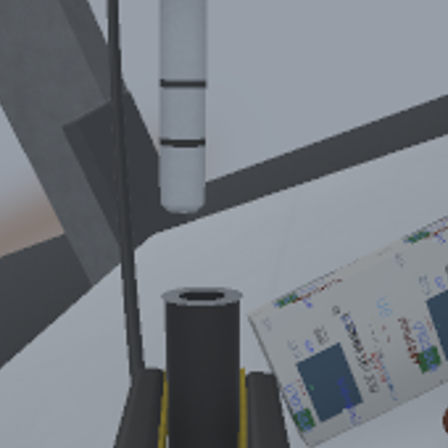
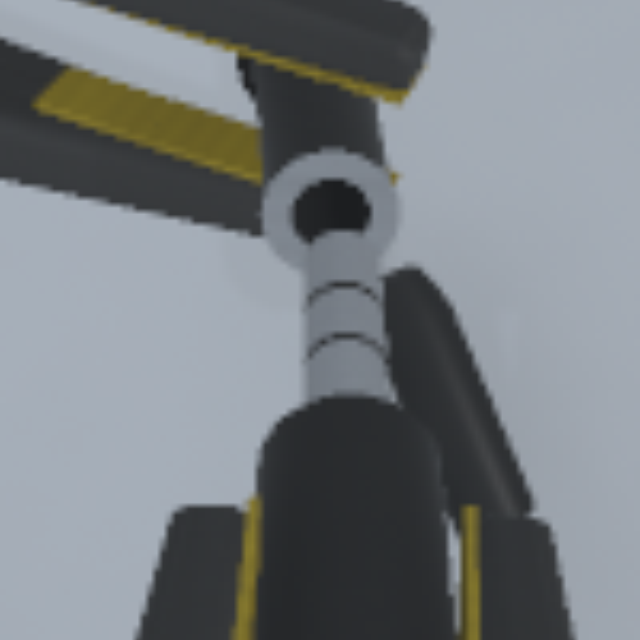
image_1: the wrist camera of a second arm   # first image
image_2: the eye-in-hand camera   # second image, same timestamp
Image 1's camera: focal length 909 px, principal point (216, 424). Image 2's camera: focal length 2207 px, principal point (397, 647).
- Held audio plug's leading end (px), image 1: (182, 209)
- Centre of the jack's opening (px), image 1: (202, 295)
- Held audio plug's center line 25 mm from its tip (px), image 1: (183, 18)
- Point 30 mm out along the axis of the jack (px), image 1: (199, 79)
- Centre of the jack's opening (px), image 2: (330, 215)
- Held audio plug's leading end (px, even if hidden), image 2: (342, 258)
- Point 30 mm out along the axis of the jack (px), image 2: (356, 401)
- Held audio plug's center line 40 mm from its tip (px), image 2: (352, 556)
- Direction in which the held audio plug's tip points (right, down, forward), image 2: [-0.04, -0.64, 0.77]
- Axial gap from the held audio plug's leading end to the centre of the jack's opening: 12.6 mm
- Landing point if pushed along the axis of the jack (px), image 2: (332, 186)
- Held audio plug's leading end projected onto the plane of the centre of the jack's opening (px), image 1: (184, 296)
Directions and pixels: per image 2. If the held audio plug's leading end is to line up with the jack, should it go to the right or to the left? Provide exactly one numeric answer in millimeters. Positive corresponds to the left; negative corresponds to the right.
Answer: 0.4
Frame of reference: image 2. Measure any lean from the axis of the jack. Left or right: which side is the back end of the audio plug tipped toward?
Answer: Left
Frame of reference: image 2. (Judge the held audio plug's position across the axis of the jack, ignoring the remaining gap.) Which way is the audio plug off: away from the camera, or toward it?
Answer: toward
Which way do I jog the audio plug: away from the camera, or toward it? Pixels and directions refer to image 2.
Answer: away
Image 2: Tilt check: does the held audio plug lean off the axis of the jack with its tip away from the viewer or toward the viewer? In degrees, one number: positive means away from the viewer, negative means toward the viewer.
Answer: -1
